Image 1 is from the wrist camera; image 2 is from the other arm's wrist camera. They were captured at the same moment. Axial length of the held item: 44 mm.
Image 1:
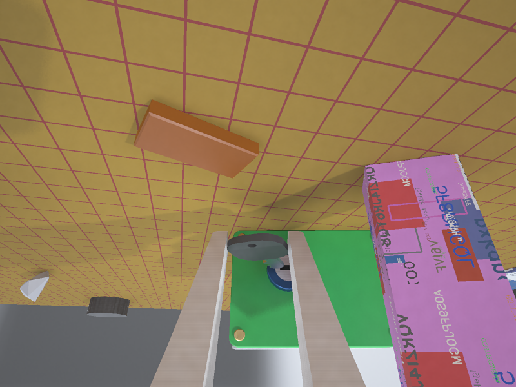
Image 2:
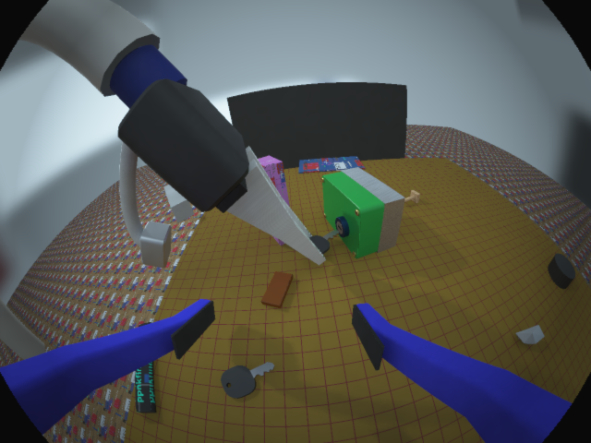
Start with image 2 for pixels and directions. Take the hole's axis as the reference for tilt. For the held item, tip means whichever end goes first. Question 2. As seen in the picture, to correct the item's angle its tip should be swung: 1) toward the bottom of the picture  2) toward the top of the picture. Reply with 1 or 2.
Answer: 1
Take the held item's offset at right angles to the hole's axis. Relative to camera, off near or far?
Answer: Near
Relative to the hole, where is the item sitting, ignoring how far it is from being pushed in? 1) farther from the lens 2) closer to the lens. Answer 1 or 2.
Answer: 2
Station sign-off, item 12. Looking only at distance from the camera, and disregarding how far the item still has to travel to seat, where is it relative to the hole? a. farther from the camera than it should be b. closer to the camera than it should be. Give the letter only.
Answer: b
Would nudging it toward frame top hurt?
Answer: No
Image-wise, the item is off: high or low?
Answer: Low
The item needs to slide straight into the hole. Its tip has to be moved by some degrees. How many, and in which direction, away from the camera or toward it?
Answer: 14 degrees, toward the camera.
